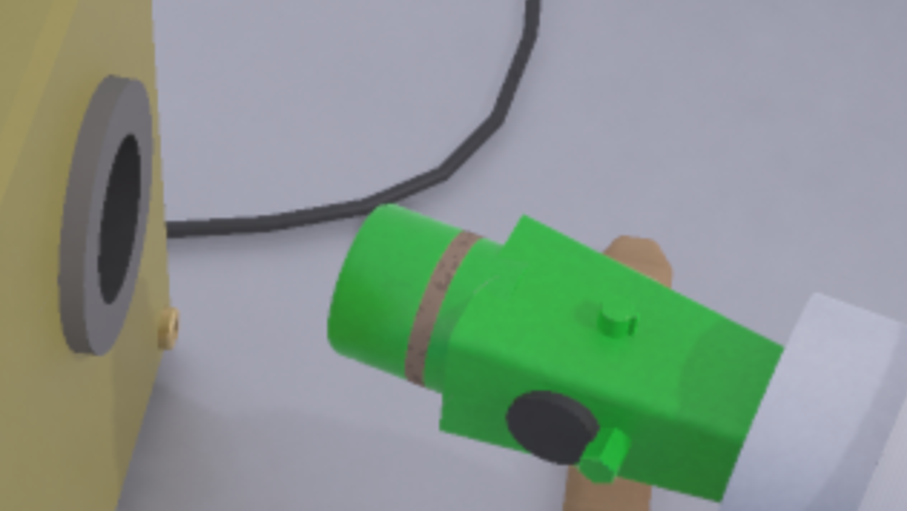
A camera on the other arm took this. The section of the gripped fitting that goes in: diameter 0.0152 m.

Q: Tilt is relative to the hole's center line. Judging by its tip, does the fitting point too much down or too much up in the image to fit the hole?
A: up
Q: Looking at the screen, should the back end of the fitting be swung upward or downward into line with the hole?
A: upward
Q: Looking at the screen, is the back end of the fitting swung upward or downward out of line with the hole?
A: downward
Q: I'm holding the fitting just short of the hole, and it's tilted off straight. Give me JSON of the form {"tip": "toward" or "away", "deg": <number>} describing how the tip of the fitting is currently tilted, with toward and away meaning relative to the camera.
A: {"tip": "away", "deg": 11}
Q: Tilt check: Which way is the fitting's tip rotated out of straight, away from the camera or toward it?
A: The tip is rotated 11° away from the camera.
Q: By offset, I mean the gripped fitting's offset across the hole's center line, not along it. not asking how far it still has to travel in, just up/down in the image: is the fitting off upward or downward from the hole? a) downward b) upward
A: a
